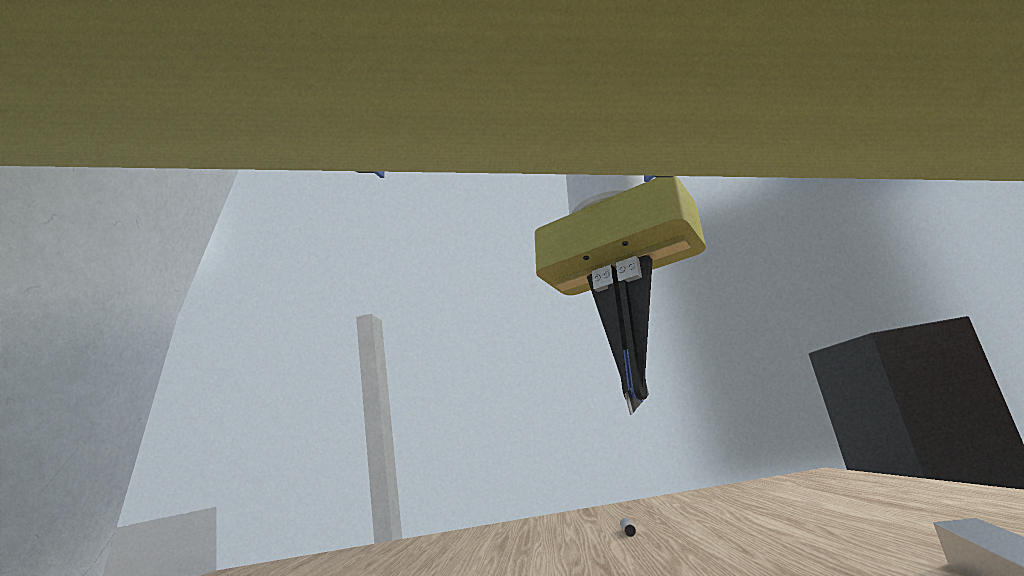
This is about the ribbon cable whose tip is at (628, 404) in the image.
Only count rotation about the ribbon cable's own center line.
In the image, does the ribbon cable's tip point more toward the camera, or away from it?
Toward
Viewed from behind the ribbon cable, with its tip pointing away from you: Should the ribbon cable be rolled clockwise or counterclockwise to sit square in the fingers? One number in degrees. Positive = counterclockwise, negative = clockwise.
-5
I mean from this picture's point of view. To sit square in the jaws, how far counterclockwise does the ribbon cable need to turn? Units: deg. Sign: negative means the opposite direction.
5
